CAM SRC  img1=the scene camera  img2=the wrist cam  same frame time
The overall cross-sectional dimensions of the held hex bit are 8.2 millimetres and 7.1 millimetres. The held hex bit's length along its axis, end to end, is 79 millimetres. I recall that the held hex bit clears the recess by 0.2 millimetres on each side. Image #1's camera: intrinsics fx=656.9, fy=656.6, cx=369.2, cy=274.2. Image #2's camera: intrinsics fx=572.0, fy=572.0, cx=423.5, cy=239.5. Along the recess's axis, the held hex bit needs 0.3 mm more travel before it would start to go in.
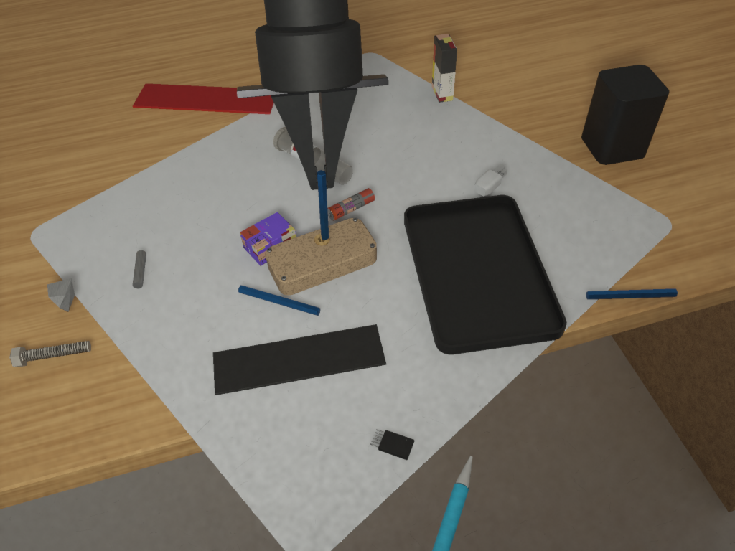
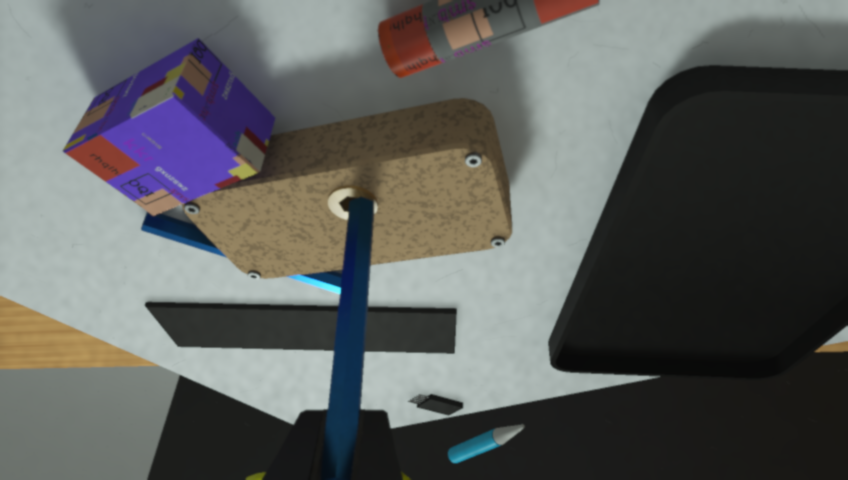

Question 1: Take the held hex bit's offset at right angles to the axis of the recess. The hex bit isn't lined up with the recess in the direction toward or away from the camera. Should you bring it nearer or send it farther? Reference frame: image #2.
Farther
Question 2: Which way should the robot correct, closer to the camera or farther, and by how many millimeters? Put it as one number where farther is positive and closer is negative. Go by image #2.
+1.4 mm
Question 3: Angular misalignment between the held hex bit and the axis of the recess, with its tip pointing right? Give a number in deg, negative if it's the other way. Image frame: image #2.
-2.0
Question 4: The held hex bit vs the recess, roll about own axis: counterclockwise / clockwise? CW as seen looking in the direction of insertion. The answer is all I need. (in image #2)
Clockwise
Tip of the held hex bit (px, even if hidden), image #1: (325, 237)
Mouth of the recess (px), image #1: (322, 238)
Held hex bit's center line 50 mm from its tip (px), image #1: (322, 198)
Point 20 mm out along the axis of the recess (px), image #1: (320, 223)
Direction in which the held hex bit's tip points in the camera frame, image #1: [-0.01, 0.65, 0.76]
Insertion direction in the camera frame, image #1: [0.03, 0.64, 0.77]
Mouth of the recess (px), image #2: (352, 205)
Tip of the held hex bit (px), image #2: (362, 204)
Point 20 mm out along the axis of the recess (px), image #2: (344, 260)
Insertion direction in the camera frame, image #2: [0.04, -0.80, 0.60]
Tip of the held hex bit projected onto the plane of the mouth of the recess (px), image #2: (362, 203)
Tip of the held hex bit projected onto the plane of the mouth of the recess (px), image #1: (325, 237)
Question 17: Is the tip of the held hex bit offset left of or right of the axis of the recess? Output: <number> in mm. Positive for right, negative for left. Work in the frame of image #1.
+2.9
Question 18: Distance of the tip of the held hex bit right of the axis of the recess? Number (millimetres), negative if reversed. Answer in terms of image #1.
+2.9
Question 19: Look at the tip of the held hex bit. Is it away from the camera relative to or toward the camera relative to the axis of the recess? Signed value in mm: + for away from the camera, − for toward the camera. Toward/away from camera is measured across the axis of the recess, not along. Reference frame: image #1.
+1.0
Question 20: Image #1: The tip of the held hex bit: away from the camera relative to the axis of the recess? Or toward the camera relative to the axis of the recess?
Away
